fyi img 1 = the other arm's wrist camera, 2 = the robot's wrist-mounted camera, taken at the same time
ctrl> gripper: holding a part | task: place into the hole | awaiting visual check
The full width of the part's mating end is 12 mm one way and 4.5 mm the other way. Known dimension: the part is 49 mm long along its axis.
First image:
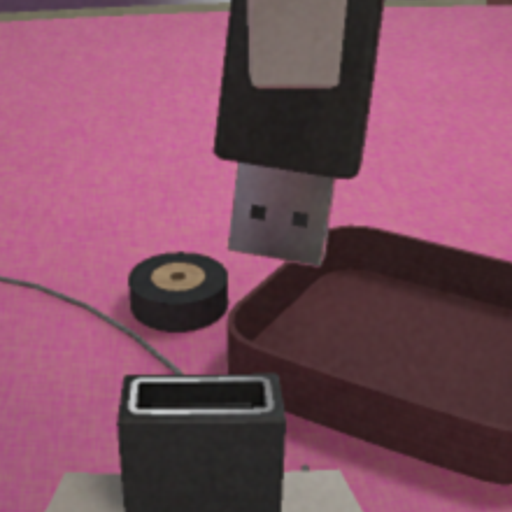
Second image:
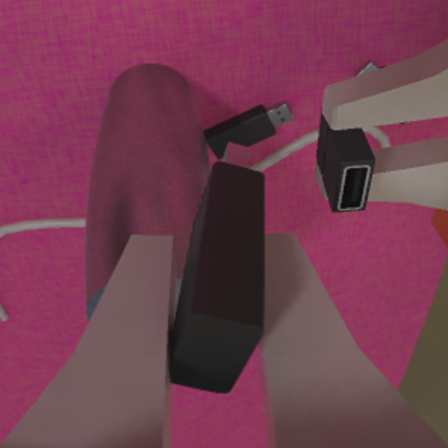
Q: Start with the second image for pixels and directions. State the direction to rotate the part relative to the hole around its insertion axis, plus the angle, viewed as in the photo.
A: counterclockwise, 16°
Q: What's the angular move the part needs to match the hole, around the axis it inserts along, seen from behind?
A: 16 degrees counterclockwise
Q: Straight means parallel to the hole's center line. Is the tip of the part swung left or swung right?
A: It's swung right.
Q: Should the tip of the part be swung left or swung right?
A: It should be swung left.
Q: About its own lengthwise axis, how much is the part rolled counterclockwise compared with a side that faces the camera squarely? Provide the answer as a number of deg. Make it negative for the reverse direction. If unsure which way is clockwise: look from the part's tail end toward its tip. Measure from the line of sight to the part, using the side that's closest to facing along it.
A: -11
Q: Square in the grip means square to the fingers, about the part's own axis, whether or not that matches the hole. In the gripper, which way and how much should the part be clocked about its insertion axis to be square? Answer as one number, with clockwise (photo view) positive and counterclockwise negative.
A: -16°
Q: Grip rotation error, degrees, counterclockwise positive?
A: -16°
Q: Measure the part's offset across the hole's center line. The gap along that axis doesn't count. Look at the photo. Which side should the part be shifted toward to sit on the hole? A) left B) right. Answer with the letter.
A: B
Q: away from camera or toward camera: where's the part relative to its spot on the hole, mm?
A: toward camera, 16 mm
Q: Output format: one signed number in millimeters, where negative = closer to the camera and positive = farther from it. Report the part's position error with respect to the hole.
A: -16
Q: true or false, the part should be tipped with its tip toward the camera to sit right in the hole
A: true
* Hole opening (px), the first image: (201, 395)
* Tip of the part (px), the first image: (276, 254)
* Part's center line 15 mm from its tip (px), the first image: (291, 139)
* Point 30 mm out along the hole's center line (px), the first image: (198, 91)
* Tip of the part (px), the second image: (230, 167)
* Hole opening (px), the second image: (353, 188)
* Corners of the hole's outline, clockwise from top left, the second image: (346, 168), (368, 166), (360, 207), (339, 208)
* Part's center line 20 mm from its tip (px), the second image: (224, 228)
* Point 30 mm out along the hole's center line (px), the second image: (388, 291)
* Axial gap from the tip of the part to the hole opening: 2 mm
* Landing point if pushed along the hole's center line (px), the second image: (230, 161)
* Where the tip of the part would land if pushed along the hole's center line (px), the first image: (275, 269)
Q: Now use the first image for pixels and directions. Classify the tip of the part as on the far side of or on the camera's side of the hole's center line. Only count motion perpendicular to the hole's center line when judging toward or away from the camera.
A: Far side
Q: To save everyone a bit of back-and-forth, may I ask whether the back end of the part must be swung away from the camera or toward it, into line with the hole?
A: Toward
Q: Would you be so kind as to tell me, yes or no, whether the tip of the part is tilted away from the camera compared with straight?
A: No
